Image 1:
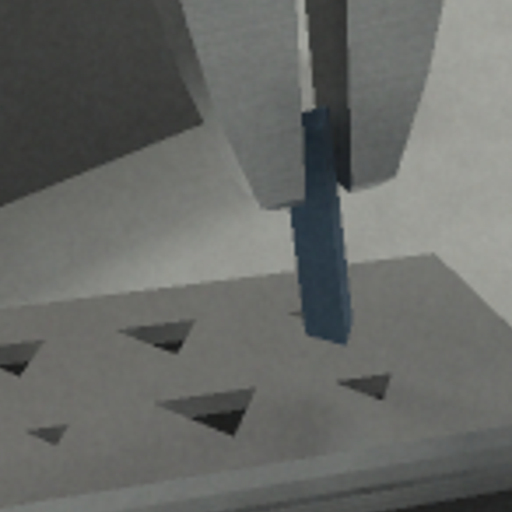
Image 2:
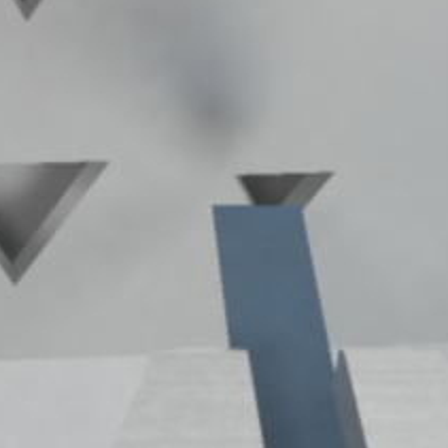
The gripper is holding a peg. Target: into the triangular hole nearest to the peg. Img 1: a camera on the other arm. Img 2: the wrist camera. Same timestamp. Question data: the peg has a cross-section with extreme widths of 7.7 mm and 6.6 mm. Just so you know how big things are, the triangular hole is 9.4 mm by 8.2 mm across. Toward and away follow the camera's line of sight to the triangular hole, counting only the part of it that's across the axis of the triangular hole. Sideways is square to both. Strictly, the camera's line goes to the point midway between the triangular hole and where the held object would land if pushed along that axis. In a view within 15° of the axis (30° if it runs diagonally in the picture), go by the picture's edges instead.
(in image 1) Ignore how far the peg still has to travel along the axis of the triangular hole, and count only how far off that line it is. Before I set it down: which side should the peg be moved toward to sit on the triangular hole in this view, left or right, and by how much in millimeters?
Right, 5.1 millimeters

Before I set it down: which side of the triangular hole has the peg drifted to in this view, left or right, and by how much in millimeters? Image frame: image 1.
Left, 5.1 millimeters

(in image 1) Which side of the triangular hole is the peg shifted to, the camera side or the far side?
The far side, 1.1 mm.

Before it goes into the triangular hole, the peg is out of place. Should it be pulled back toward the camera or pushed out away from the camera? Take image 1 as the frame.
Pulled back

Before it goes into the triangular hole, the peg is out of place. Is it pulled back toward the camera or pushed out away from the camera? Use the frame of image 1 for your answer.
Pushed out

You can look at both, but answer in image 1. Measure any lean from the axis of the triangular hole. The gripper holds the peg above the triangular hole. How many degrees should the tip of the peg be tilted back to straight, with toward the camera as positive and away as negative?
+2°

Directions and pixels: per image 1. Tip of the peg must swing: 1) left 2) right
1

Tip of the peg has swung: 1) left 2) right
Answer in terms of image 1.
2

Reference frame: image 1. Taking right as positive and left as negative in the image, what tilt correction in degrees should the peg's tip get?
-6°
